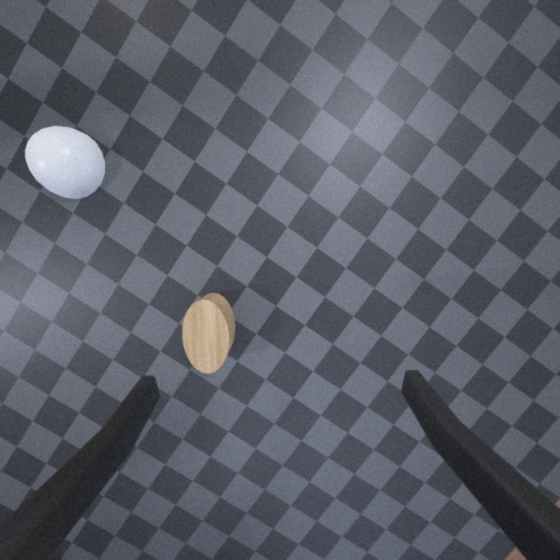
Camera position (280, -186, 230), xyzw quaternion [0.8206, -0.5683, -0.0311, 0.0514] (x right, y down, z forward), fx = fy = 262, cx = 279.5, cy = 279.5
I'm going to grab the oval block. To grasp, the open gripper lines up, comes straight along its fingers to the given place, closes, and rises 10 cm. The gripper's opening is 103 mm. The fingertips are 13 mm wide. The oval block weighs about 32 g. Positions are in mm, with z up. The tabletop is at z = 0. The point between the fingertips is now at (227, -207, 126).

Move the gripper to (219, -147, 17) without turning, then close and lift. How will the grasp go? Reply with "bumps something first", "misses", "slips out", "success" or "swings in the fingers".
success

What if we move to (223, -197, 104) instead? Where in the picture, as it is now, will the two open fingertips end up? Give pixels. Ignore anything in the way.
(157, 364) and (361, 360)

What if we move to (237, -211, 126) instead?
(173, 369) and (420, 364)
